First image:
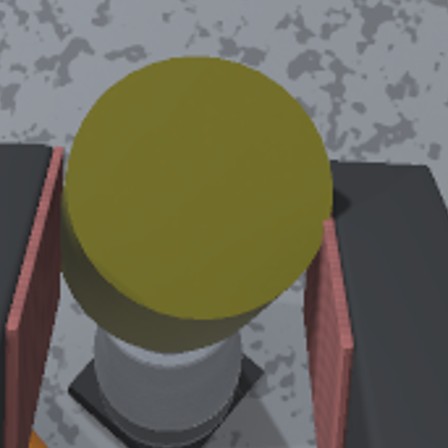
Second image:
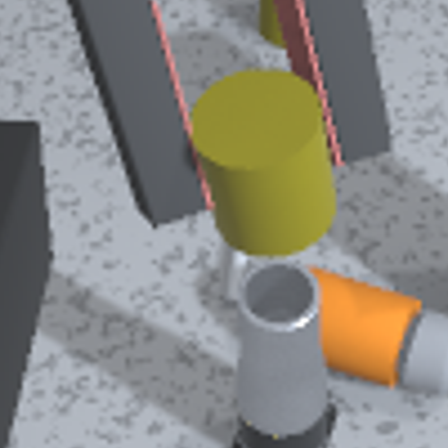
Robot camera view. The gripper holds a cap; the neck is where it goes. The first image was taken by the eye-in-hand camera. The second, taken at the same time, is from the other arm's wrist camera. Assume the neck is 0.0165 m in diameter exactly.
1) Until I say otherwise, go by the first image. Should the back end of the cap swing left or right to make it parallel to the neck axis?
Left
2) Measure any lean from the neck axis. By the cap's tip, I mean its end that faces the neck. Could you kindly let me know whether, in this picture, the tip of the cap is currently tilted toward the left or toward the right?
The tip is tilted toward the left.
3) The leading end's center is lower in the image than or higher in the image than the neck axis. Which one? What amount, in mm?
0.2 mm lower
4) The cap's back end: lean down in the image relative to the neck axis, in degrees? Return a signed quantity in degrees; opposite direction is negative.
4
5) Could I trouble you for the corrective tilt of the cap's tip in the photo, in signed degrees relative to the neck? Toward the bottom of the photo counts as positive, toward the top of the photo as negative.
+4°
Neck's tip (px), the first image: (168, 294)
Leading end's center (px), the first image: (170, 237)
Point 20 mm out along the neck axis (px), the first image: (169, 252)
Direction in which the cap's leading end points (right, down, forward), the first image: [-0.10, 0.28, 0.96]
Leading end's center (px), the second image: (275, 208)
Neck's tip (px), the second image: (278, 293)
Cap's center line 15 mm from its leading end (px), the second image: (263, 155)
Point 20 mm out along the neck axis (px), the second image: (276, 233)
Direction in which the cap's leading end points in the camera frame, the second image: [0.14, 0.63, 0.77]
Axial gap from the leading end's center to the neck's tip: 27.2 mm
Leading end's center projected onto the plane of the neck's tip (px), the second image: (278, 292)
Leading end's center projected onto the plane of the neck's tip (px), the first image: (169, 296)
